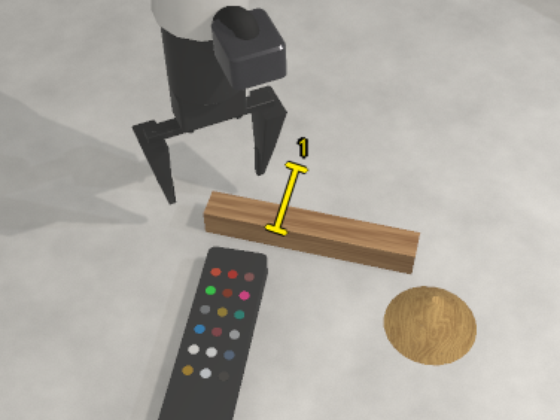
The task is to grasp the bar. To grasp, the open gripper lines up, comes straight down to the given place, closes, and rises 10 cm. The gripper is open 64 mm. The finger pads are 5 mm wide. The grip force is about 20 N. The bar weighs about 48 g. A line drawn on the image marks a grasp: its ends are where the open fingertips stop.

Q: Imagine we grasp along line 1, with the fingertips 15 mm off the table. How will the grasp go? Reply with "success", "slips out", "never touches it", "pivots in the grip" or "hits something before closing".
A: hits something before closing
